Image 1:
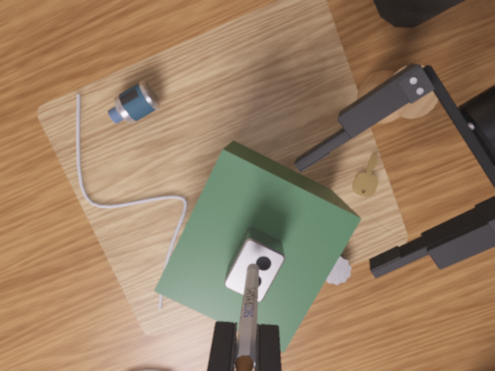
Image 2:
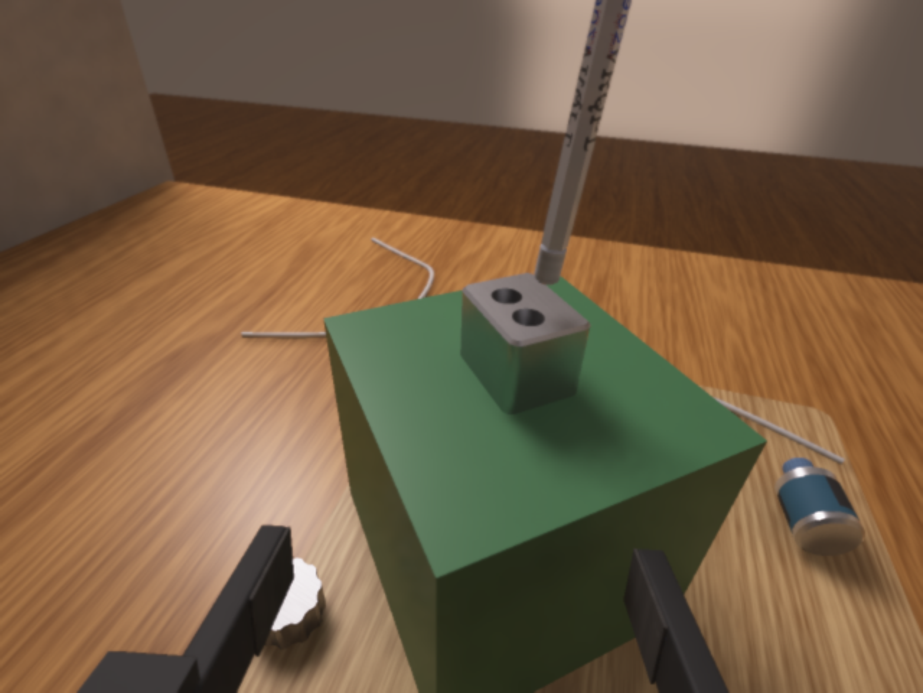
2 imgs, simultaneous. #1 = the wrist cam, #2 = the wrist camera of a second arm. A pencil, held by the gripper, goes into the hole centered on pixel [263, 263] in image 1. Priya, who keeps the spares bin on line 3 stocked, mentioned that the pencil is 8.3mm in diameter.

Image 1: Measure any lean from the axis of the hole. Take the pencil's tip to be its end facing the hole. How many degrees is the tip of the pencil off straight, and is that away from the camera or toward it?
5.1°, away from the camera

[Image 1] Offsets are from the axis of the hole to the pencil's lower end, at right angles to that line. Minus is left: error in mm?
-7.2 mm

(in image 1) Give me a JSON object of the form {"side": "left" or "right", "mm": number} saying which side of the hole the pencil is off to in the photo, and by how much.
{"side": "left", "mm": 7.2}
